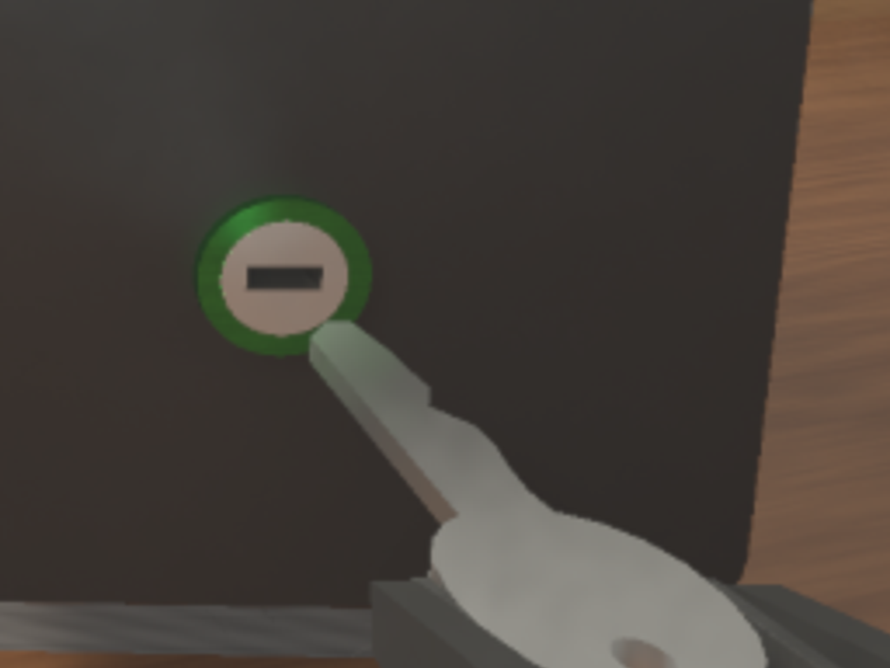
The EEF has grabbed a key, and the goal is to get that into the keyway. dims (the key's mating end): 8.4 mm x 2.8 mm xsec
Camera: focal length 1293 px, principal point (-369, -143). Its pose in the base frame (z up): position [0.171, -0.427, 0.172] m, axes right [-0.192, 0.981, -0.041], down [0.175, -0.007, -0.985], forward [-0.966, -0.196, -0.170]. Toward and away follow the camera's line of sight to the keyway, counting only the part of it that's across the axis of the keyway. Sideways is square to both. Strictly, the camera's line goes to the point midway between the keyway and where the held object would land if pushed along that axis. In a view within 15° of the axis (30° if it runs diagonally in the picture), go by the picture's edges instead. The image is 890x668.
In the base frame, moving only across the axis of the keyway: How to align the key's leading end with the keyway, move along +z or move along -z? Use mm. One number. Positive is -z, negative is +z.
0
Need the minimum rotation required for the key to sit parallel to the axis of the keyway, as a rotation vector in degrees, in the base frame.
[0, 0, -1]
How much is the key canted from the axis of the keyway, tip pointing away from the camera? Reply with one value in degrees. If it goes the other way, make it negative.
-0.7
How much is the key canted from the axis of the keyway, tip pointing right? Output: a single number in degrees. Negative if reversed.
-0.2
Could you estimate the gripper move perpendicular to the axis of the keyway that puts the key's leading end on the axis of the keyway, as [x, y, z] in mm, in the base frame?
[0.1, -0.7, 0.1]
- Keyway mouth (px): (284, 278)
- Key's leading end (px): (337, 333)
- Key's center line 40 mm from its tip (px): (578, 609)
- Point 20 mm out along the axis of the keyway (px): (366, 374)
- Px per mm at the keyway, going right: 8.6
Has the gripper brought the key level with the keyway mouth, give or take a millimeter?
No
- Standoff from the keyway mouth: 12 mm
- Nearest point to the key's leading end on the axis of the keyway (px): (330, 333)
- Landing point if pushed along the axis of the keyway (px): (290, 279)
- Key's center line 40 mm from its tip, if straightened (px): (573, 605)
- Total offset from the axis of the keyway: 1 mm
